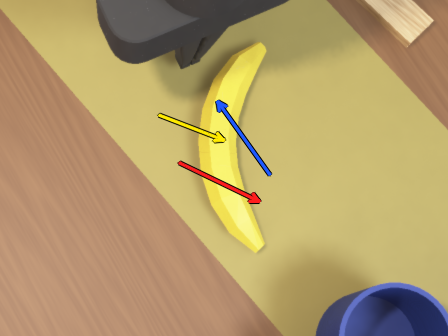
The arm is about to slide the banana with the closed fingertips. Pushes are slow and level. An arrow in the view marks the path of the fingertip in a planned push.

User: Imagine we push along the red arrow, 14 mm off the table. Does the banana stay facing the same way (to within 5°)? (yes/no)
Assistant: no
